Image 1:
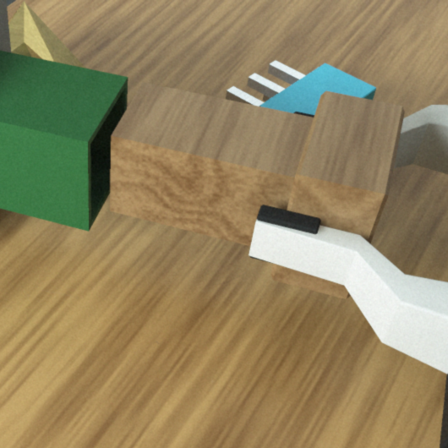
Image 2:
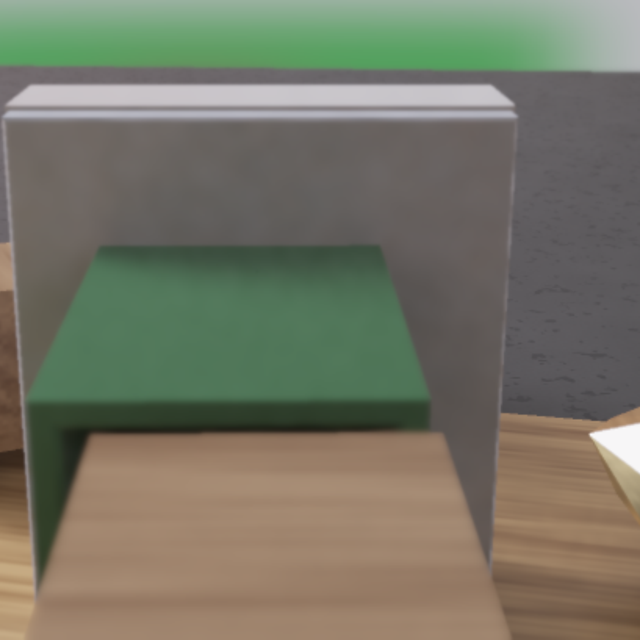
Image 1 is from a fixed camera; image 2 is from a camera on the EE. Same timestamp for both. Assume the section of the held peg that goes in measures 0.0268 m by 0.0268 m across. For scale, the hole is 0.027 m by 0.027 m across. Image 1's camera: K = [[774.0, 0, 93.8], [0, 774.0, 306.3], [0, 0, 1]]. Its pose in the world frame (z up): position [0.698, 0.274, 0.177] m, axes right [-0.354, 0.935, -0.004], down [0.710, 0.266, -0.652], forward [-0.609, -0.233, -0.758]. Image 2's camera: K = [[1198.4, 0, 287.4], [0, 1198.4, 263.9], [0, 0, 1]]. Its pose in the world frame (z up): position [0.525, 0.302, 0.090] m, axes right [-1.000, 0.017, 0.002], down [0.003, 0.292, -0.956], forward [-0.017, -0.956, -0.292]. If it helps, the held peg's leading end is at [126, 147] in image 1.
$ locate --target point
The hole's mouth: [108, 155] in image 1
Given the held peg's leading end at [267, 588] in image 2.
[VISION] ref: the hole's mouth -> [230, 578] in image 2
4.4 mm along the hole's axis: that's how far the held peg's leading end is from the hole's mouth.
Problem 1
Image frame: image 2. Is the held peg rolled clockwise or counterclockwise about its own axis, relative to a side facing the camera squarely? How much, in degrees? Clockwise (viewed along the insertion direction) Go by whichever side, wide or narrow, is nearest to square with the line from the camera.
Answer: 0 degrees
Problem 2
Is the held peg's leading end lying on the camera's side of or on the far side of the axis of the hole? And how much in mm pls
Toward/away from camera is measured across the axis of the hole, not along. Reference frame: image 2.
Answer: Camera's side, 1.9 mm
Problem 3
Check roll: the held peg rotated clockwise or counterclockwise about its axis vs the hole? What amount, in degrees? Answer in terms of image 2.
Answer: 0 degrees
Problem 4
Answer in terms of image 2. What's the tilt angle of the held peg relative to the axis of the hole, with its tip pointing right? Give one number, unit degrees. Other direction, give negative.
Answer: 0
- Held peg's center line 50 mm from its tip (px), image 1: [298, 186]
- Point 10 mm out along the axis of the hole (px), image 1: [140, 162]
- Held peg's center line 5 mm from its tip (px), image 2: [267, 624]
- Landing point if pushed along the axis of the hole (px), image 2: [267, 559]
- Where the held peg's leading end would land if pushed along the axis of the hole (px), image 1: [111, 143]
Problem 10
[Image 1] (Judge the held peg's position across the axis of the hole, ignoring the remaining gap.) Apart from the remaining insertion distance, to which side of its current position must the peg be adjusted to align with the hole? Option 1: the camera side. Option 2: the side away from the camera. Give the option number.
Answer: 1
